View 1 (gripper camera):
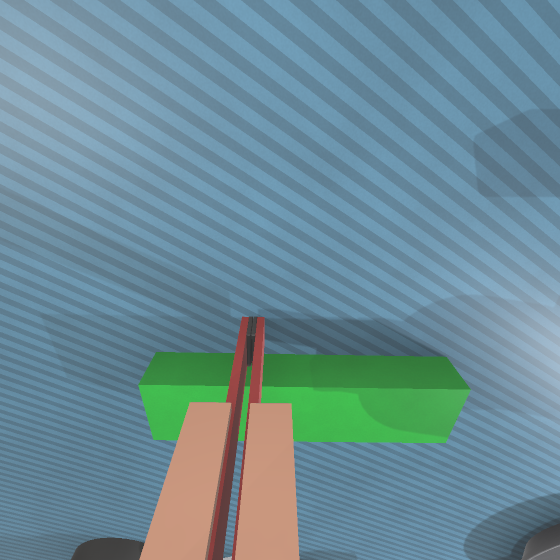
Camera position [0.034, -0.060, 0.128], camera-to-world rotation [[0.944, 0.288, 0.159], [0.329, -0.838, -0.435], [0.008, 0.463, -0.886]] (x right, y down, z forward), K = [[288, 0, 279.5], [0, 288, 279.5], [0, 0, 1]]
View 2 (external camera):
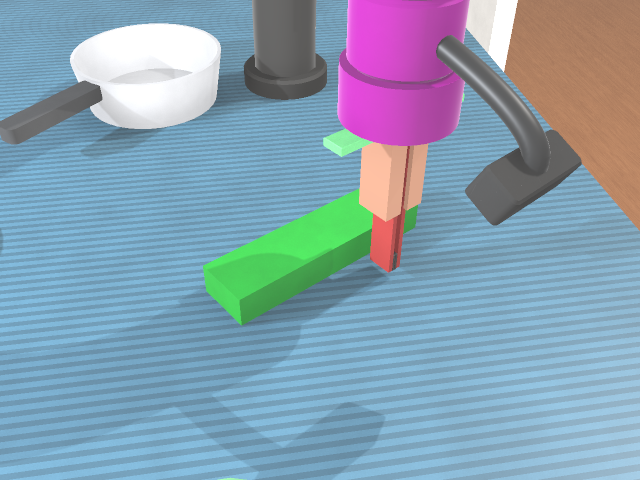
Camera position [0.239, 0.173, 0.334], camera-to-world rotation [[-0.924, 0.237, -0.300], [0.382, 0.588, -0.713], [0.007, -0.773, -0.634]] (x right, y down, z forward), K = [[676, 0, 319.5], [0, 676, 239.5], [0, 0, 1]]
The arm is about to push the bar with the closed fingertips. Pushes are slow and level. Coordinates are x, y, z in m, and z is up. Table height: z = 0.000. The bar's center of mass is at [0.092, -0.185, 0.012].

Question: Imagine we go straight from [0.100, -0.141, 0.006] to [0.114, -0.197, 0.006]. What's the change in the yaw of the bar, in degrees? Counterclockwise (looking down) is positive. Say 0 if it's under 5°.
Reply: -30
